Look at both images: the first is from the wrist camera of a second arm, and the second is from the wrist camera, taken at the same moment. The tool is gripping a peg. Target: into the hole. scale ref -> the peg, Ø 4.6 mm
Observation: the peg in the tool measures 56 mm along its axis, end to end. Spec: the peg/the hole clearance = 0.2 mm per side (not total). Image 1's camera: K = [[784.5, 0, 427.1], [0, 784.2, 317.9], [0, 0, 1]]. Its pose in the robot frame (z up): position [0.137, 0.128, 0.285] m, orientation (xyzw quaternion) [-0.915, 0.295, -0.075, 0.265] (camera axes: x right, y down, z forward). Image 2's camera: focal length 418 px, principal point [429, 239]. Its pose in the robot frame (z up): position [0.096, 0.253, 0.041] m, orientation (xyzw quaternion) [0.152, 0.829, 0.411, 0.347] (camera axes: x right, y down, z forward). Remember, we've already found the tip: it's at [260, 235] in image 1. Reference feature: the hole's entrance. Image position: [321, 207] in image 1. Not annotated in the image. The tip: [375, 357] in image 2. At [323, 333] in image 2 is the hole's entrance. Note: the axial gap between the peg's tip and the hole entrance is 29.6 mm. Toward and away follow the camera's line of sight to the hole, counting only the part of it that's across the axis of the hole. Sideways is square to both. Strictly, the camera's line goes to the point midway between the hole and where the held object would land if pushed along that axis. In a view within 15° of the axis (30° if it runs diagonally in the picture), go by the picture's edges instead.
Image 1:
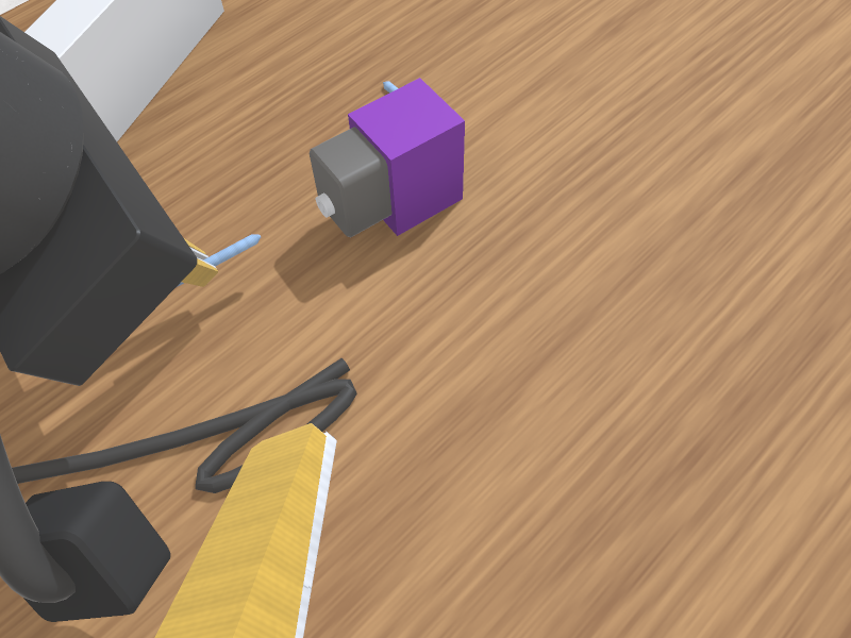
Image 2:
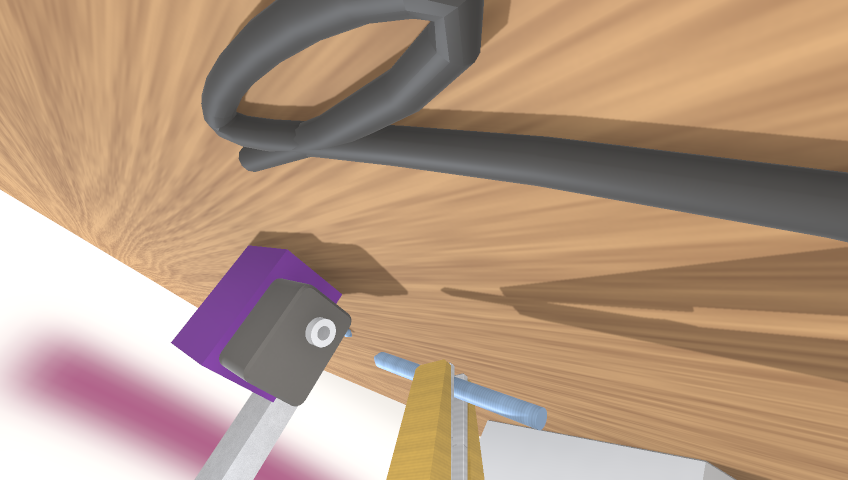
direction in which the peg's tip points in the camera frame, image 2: [-0.71, -0.03, 0.70]
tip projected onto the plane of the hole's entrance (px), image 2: [322, 338]
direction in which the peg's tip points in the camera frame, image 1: [0.82, -0.50, 0.29]
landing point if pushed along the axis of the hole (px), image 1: [320, 204]

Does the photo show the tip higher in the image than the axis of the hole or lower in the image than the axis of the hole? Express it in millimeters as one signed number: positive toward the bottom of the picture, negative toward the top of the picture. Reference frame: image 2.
1.6

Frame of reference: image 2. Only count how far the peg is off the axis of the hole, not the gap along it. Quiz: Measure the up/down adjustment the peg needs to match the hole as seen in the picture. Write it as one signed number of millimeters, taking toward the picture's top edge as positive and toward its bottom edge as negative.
+1.6 mm
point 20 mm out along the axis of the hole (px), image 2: [357, 345]
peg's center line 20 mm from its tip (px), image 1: [218, 258]
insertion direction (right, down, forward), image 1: [0.82, -0.50, 0.29]
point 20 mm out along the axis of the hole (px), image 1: [281, 228]

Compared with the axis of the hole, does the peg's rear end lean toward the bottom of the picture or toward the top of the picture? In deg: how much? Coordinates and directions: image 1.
0°
